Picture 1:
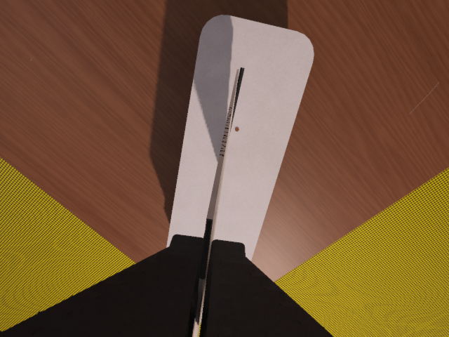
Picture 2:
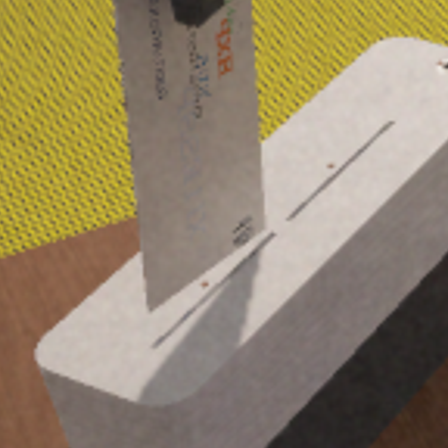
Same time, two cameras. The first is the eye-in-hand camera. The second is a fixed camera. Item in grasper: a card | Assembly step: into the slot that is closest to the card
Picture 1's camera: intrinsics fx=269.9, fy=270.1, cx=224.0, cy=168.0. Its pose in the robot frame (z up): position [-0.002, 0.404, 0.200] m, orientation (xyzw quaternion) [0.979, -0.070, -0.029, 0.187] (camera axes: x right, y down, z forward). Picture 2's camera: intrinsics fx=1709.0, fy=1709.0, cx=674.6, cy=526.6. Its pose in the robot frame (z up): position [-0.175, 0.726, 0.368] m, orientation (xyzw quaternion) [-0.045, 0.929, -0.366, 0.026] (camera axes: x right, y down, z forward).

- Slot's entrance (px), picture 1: (229, 127)
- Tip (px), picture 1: (229, 130)
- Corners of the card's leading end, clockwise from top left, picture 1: (236, 72), (238, 72), (223, 176), (221, 176)
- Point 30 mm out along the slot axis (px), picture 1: (228, 146)
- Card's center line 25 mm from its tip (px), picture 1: (224, 158)
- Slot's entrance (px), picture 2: (215, 288)
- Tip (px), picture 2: (209, 269)
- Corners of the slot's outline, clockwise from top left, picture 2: (150, 346), (271, 232), (276, 234), (156, 348)
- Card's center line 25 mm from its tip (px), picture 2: (202, 184)
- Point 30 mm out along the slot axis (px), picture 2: (191, 198)
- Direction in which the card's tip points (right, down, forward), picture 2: [-0.09, 0.80, 0.60]
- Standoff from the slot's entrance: 6.9 mm
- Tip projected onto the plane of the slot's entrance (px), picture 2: (214, 289)
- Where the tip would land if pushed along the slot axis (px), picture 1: (229, 126)
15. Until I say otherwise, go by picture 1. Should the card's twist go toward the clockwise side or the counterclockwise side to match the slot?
clockwise
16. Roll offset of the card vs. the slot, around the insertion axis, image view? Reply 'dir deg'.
ccw 4
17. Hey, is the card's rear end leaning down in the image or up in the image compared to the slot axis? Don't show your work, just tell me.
Down
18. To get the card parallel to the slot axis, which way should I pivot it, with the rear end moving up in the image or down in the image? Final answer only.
Up
